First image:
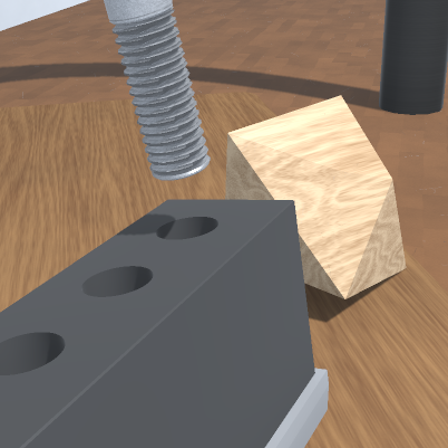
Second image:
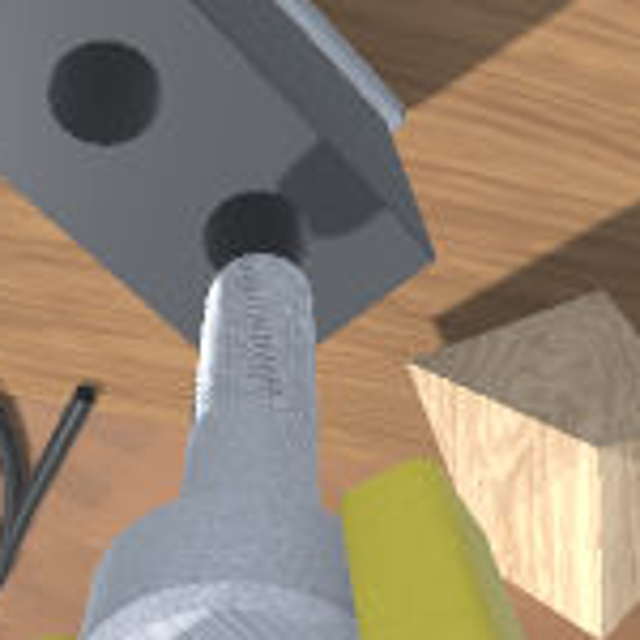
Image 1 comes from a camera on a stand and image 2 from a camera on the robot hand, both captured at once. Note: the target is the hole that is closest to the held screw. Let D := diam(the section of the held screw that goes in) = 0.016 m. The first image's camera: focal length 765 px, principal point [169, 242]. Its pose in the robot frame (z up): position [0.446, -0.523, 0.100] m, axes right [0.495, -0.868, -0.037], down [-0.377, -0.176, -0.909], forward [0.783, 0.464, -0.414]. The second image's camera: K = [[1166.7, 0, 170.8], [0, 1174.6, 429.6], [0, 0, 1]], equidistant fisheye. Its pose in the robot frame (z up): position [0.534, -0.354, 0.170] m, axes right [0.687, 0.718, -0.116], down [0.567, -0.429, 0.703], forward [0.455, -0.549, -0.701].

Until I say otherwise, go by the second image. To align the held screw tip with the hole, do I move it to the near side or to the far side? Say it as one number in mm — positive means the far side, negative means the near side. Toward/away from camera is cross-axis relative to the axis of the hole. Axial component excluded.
-1.1
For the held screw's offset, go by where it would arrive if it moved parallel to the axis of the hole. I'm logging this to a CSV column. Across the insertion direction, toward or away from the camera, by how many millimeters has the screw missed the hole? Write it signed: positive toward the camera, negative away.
-1.1
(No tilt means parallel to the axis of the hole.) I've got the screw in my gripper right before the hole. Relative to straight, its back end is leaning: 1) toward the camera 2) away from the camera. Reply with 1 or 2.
1
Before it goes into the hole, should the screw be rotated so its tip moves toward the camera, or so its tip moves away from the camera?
It should be rotated so its tip moves toward the camera.
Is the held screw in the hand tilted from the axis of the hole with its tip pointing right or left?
Right
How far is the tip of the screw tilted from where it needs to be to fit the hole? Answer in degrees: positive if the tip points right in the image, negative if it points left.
+4°
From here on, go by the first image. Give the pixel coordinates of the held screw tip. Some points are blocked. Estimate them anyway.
[181, 168]
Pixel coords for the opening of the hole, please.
[187, 227]
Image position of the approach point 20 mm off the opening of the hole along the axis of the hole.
[174, 155]
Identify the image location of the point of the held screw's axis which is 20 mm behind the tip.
[162, 94]
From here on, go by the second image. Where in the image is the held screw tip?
[261, 300]
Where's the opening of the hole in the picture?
[256, 238]
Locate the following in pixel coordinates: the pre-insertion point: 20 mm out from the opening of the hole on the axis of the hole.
[263, 307]
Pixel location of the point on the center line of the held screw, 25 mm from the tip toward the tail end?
[256, 387]
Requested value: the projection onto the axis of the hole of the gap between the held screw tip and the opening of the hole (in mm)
16.2
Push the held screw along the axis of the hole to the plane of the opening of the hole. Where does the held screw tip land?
[255, 245]
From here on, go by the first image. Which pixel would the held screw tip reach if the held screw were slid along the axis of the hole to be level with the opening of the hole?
[191, 226]
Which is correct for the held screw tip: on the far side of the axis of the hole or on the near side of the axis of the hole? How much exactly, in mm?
0.2 mm to the far side
